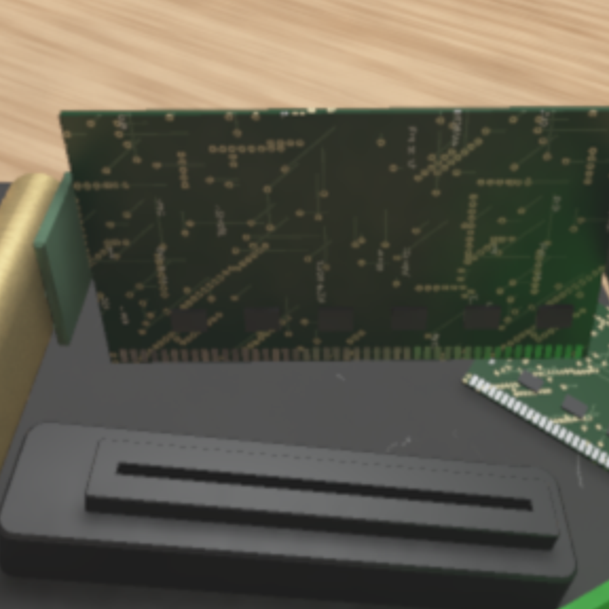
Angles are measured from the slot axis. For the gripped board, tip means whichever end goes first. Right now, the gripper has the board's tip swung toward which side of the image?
Right
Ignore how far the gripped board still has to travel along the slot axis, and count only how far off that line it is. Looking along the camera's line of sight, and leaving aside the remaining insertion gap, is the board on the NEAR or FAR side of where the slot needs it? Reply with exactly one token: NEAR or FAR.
NEAR
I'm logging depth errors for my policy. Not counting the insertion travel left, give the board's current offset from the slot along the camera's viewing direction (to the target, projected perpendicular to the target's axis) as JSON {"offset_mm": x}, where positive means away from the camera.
{"offset_mm": -2}
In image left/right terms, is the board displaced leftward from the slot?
Yes
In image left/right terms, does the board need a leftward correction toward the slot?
No
